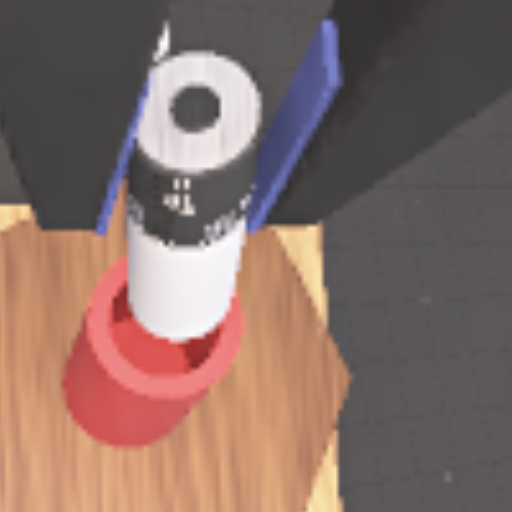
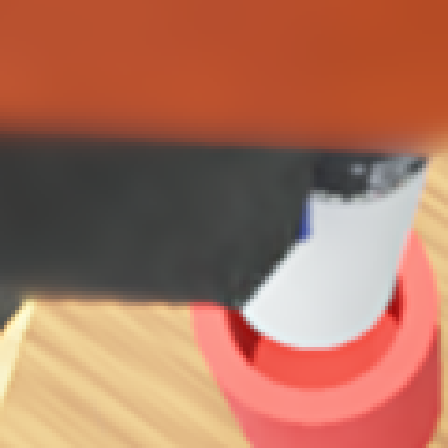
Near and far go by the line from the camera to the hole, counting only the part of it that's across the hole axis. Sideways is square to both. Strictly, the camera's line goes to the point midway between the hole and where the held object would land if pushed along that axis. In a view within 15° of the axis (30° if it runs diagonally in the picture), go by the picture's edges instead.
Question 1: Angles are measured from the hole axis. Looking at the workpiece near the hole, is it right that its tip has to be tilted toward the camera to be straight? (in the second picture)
No
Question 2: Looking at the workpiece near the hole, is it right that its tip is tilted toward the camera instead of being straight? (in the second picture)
Yes
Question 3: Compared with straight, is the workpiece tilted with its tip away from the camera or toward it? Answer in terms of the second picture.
It's tilted with its tip toward the camera.
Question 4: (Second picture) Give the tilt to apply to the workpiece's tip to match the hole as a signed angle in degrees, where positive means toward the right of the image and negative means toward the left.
+9°
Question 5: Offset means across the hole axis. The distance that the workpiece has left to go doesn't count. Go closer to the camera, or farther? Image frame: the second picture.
Farther.
